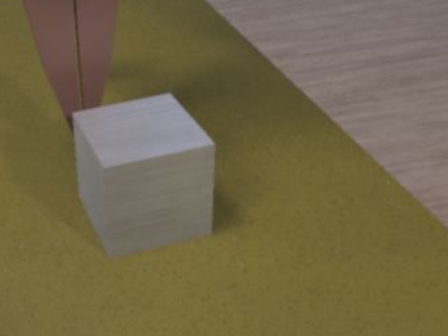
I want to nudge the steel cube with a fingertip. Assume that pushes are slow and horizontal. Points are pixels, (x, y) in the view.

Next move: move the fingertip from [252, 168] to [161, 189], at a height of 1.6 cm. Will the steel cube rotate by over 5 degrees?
No
